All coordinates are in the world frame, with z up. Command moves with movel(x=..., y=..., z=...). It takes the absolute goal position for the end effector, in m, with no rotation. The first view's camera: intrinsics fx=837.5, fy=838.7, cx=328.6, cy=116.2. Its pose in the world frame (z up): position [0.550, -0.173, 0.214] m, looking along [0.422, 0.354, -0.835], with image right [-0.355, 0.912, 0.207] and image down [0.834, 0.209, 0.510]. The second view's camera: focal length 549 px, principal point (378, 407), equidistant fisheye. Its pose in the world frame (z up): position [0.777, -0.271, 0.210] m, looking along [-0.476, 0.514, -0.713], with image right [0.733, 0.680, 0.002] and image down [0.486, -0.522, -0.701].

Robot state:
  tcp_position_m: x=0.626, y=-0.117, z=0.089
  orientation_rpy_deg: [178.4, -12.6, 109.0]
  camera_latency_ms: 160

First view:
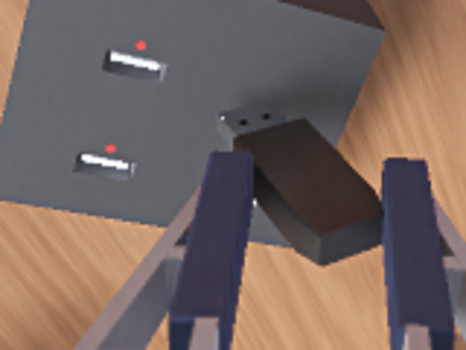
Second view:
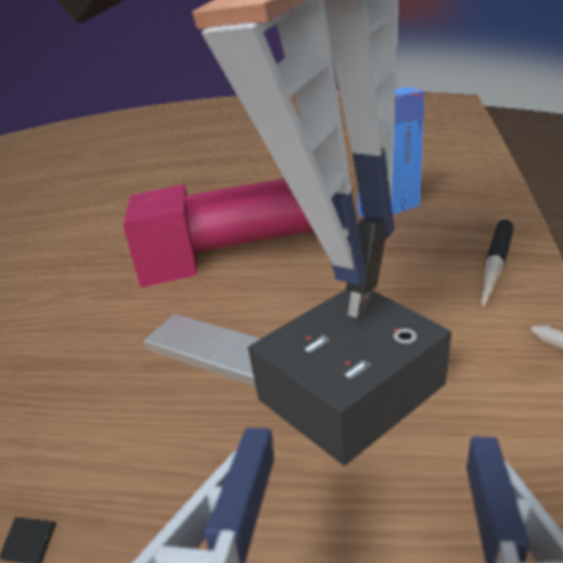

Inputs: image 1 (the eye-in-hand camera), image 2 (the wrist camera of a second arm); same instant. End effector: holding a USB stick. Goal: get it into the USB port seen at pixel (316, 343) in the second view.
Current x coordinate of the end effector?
0.626
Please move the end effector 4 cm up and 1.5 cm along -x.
movel(x=0.611, y=-0.117, z=0.129)
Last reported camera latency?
160 ms
